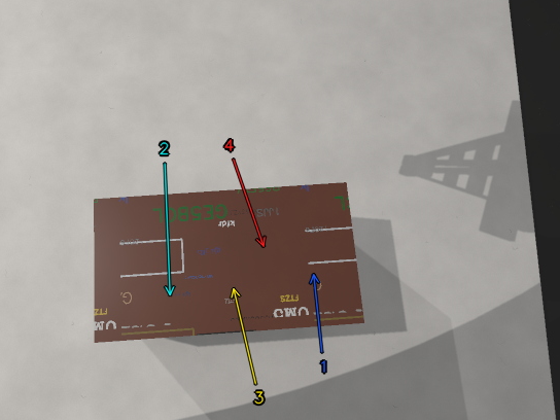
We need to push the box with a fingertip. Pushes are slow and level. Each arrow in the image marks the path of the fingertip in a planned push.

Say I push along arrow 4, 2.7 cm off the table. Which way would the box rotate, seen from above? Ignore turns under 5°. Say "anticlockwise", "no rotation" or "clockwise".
clockwise
